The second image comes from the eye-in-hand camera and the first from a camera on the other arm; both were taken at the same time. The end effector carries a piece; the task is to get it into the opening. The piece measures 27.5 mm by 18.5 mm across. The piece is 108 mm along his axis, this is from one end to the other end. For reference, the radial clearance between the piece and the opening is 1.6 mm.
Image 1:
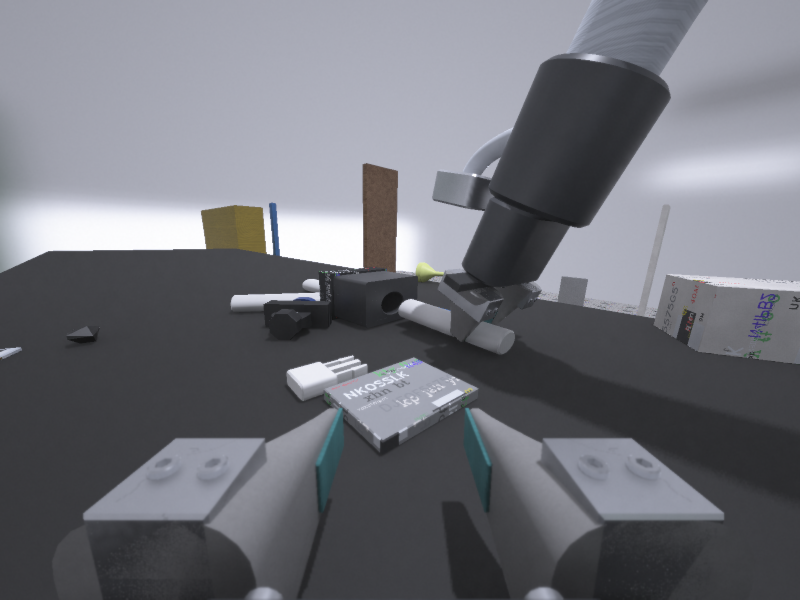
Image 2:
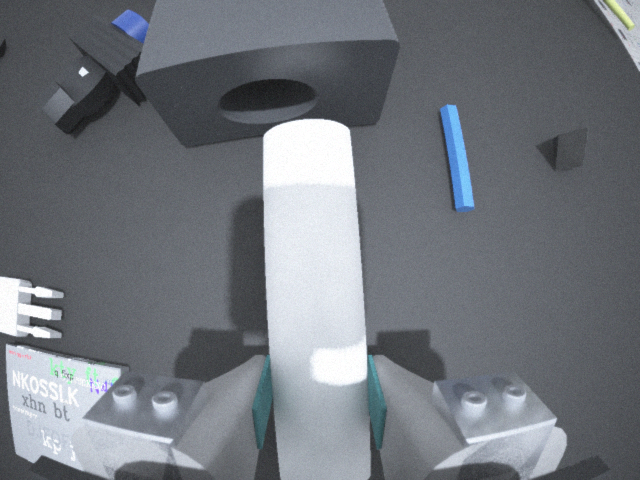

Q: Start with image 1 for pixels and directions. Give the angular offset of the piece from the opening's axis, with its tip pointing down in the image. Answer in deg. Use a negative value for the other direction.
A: -4
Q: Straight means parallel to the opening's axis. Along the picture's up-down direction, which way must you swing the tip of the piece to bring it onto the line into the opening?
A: Downward
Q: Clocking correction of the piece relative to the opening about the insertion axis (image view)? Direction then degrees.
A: CW 4 deg
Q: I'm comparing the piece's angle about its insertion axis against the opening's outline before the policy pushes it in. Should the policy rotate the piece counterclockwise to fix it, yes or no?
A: No.
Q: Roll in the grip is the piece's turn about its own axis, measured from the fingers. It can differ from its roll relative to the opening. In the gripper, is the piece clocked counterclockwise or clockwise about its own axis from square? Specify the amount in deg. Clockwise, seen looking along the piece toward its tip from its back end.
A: 4° counterclockwise
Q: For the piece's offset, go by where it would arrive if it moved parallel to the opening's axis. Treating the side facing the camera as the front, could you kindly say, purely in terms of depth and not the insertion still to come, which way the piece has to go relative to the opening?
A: Toward the front
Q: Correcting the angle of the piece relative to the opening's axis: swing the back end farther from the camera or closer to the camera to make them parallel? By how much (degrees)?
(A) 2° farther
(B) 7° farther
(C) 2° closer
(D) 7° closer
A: A
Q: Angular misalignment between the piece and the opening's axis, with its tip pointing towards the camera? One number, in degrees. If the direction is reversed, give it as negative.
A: -2
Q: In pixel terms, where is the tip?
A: [407, 308]
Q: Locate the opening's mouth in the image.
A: [392, 303]
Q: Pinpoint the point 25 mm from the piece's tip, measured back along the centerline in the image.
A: [425, 314]
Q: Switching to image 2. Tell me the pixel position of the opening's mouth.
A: [267, 103]
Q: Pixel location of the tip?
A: [306, 132]
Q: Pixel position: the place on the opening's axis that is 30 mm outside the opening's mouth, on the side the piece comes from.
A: [273, 188]
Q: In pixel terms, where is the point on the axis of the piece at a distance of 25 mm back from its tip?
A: [310, 207]
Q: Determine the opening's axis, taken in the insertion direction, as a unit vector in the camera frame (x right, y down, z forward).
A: [-0.12, -0.97, 0.22]
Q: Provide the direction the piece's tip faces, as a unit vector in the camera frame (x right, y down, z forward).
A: [-0.06, -0.98, 0.17]
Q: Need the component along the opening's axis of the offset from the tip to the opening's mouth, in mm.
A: 10
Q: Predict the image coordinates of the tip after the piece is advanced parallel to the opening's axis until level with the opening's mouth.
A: [303, 108]
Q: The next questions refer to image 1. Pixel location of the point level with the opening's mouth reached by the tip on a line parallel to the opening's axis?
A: [400, 306]
